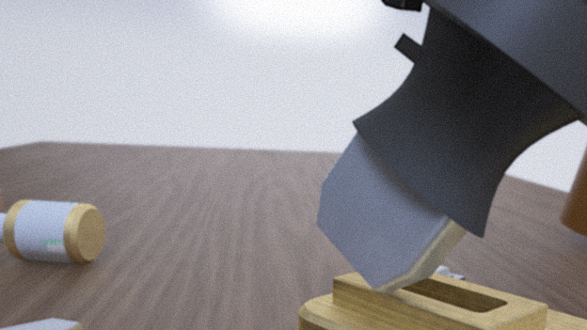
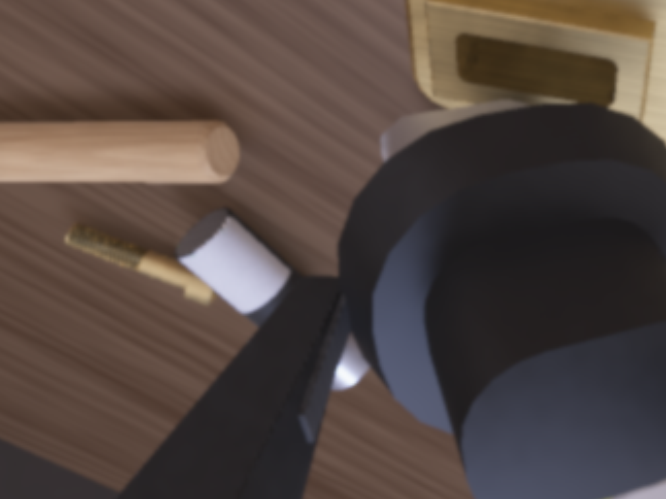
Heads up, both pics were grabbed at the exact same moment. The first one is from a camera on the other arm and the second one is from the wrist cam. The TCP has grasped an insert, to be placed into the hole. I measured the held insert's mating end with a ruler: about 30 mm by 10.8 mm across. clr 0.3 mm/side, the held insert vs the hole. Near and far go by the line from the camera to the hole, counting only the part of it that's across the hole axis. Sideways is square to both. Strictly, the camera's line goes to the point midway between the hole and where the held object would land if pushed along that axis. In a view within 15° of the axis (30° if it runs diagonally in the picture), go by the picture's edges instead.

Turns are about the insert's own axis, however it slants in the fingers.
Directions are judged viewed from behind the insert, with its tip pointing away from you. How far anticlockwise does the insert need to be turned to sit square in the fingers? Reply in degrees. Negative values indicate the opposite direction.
-4
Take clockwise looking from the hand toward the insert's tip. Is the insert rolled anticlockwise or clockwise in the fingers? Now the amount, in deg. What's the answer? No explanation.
4 degrees anticlockwise
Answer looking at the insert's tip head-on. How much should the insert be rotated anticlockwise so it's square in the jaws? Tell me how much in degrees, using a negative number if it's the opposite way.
4
